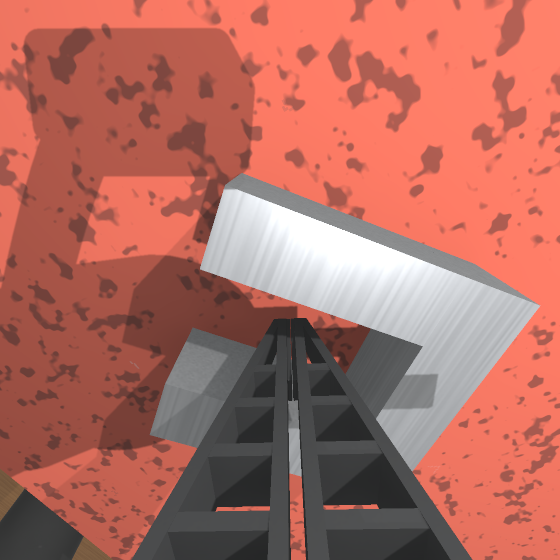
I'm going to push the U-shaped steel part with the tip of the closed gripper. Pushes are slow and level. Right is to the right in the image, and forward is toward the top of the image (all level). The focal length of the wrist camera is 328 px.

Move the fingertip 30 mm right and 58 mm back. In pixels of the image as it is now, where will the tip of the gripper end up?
(360, 445)

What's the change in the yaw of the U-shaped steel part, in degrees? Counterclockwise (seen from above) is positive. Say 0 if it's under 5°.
23
